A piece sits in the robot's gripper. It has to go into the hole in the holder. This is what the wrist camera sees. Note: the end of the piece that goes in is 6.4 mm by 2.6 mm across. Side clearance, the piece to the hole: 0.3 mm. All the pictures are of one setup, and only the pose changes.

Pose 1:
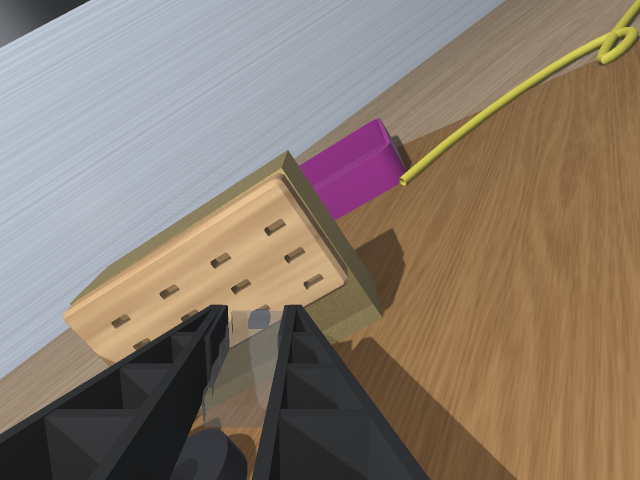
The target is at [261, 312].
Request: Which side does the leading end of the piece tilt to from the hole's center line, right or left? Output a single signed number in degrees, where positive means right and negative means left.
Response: 0.0

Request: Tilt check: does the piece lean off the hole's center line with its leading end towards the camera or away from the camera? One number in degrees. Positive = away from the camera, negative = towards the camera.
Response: 0.0

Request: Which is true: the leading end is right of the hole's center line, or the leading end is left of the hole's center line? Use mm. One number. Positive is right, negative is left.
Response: 0.1

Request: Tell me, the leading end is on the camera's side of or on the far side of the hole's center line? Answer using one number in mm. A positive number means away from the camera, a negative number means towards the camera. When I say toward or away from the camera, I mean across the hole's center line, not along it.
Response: -3.7

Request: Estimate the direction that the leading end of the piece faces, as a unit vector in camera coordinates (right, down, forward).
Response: [0.00, -0.37, 0.93]

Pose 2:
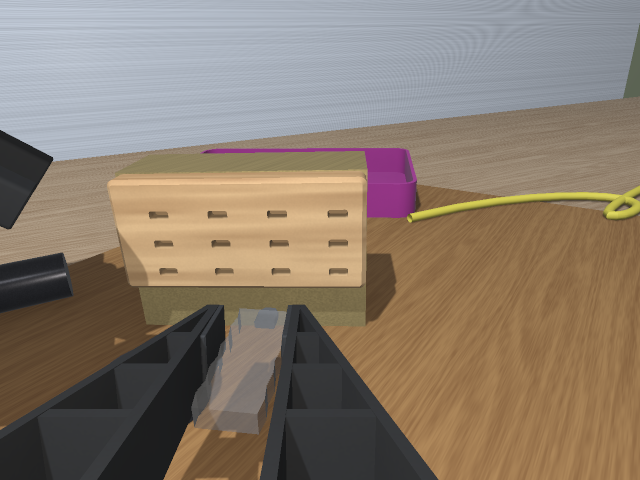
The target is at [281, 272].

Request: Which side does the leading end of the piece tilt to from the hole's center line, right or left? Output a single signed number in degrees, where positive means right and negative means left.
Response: 3.4

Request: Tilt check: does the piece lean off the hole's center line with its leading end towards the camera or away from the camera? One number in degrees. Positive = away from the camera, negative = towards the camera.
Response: -2.6

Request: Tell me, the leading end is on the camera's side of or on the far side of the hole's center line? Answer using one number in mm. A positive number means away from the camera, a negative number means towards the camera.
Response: 1.9

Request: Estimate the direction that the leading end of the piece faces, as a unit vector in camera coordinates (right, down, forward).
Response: [0.13, -0.41, 0.90]

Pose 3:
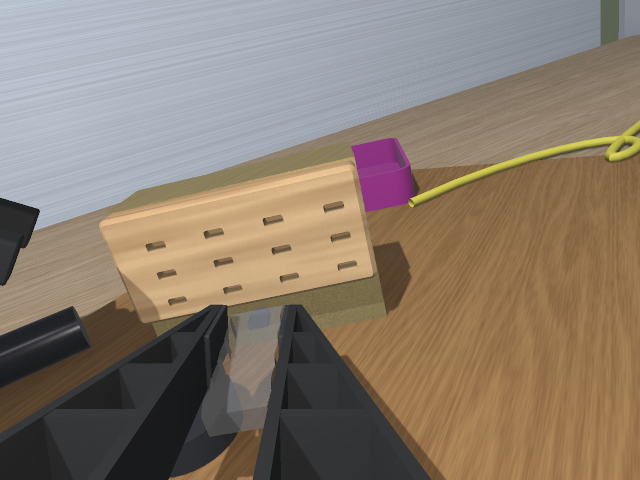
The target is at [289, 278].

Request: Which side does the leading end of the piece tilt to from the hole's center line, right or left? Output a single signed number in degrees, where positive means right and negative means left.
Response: -0.5

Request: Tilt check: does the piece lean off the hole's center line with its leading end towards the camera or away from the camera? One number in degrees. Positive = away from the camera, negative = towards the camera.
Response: -2.5

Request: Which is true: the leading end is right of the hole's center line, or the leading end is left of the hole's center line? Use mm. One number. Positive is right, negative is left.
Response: -7.4

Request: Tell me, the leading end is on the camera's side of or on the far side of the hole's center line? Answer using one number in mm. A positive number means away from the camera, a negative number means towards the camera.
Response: 3.7

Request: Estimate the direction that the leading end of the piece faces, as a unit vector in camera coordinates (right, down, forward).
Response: [0.00, -0.41, 0.91]

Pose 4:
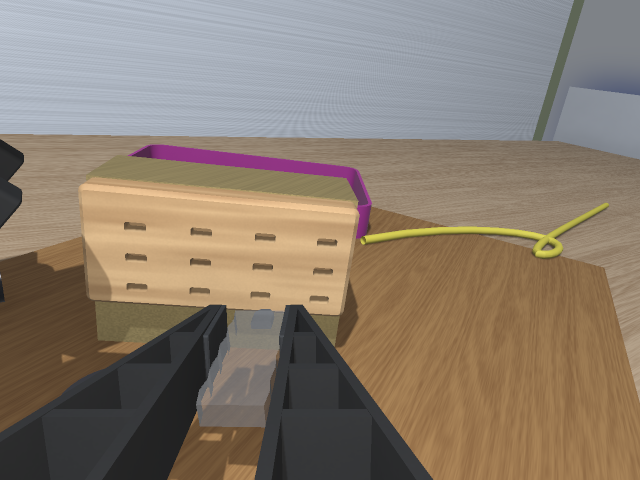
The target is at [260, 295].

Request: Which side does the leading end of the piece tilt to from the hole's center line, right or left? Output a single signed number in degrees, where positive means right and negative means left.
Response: 8.0

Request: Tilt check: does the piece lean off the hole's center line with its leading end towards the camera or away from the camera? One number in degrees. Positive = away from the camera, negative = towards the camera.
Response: 0.3

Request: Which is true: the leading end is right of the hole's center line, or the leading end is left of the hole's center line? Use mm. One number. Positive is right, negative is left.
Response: 2.2

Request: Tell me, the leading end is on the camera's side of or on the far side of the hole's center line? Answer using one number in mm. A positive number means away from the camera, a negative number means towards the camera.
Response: -3.2

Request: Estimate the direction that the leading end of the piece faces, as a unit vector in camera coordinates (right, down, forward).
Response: [0.06, -0.37, 0.93]

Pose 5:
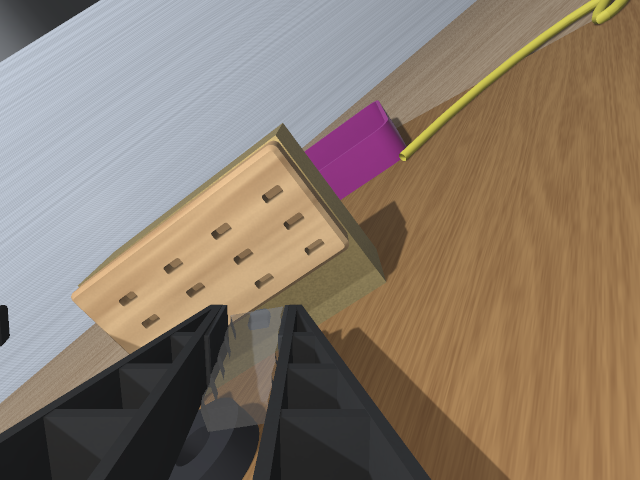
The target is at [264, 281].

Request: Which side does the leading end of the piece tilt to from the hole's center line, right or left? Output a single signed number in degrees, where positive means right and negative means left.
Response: -0.1

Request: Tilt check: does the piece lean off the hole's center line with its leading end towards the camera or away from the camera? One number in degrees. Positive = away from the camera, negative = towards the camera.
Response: 0.1

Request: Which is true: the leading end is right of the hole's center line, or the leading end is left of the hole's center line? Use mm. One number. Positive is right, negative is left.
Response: 1.4

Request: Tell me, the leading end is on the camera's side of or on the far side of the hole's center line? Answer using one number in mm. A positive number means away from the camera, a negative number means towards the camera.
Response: 5.4

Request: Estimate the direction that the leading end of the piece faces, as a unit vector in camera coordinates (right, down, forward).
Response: [0.00, -0.37, 0.93]
